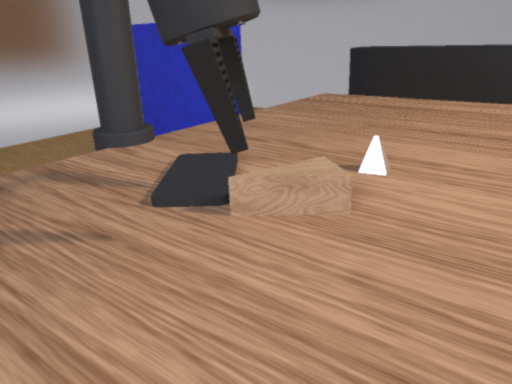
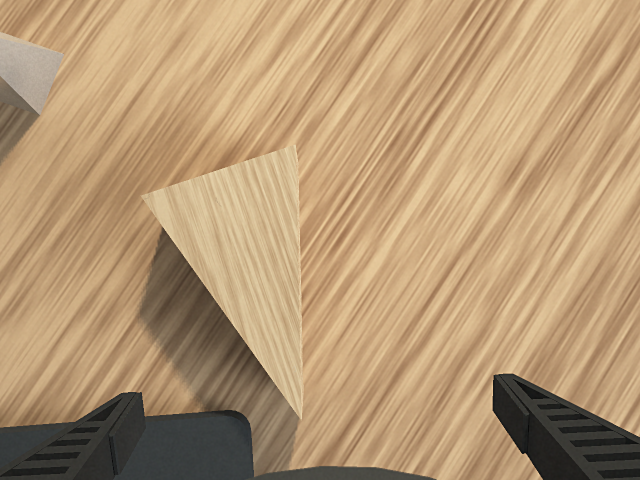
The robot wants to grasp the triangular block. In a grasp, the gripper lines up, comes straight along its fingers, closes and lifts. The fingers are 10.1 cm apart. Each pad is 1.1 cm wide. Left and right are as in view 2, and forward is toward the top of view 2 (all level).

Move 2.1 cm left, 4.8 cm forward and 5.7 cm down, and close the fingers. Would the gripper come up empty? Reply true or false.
false

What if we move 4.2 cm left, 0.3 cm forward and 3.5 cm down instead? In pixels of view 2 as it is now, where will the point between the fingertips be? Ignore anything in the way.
(201, 368)

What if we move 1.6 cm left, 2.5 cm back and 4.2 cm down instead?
(275, 439)
